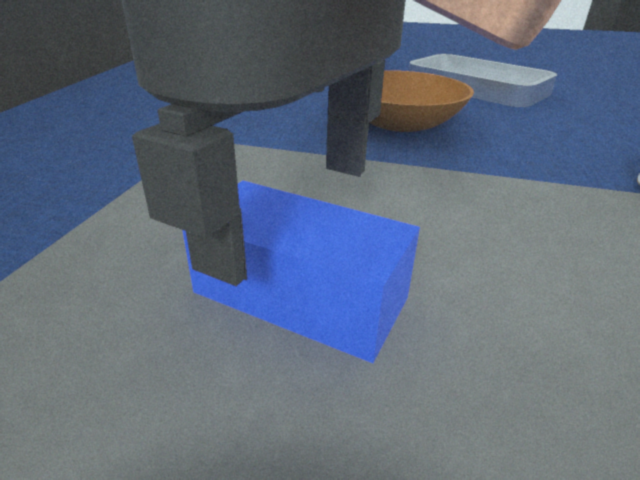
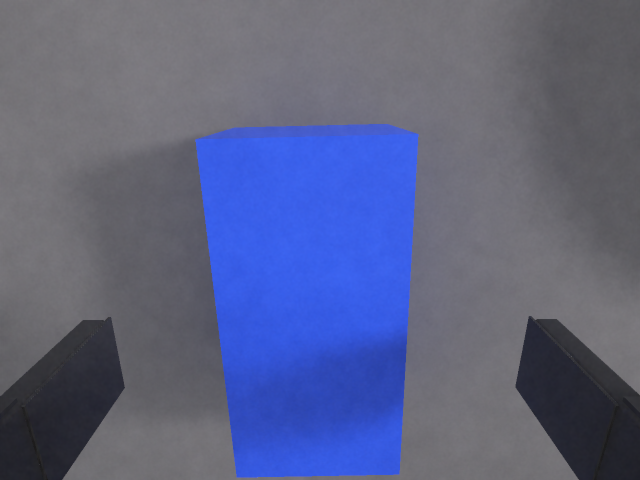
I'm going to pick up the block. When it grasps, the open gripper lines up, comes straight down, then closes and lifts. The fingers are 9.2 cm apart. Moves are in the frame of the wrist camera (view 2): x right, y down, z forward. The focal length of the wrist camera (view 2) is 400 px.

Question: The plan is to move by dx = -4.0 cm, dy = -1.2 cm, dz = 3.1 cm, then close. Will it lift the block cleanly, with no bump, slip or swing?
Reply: No.
